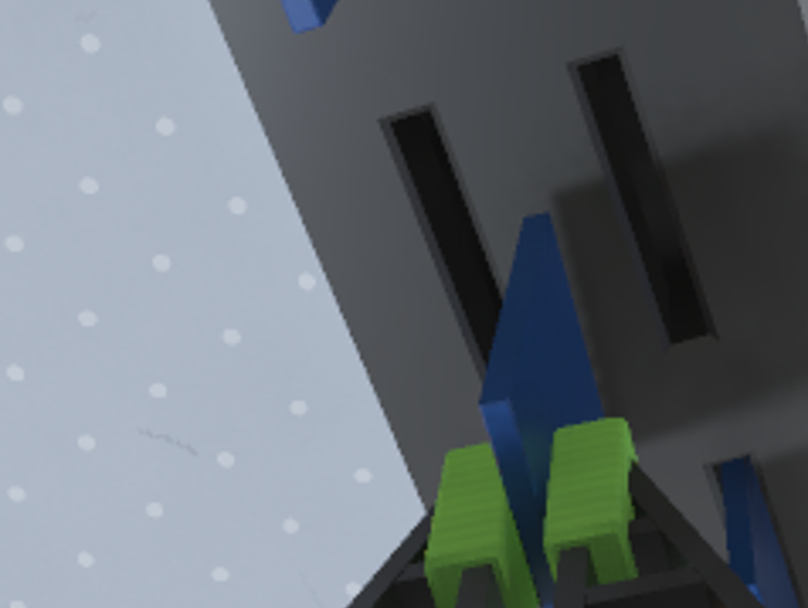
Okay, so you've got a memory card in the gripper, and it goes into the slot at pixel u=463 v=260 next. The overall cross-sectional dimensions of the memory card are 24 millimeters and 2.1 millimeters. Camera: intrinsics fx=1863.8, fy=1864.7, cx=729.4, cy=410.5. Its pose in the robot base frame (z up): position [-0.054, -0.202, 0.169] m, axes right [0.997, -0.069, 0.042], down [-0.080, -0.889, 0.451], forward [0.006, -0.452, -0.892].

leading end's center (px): (572, 346)
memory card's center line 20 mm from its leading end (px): (553, 467)
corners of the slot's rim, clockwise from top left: (388, 124), (429, 112), (534, 387), (495, 398)
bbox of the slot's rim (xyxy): [388, 112, 534, 398]
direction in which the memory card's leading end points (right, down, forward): [0.00, -0.48, 0.88]
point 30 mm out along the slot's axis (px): (426, 428)
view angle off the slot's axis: 23 degrees
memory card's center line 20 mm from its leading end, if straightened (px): (563, 461)
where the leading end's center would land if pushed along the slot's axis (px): (574, 331)
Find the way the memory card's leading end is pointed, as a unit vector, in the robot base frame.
[0.04, 0.03, -1.00]
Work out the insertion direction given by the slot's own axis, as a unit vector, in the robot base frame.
[0.00, 0.00, -1.00]
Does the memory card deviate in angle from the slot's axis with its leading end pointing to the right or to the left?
right
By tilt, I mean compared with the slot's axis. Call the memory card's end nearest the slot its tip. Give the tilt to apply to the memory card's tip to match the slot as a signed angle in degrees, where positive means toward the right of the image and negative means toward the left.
-2°
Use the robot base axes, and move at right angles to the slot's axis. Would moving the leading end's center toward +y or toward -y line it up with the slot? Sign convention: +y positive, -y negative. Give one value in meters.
0.0071
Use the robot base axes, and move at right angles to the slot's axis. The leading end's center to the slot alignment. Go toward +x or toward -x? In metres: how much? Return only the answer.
0.0083 m -x
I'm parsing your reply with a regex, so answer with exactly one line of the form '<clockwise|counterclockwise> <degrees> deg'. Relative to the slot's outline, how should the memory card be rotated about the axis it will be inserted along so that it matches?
counterclockwise 5 deg
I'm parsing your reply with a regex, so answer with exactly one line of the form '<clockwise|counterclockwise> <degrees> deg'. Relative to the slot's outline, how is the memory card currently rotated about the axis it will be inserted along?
clockwise 5 deg
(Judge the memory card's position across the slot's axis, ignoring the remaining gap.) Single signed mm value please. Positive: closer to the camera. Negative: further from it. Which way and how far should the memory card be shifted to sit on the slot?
4.8
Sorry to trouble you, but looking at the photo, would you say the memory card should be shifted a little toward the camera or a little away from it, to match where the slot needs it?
toward
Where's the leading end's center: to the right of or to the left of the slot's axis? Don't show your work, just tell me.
right
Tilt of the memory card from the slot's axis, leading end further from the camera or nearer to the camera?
nearer
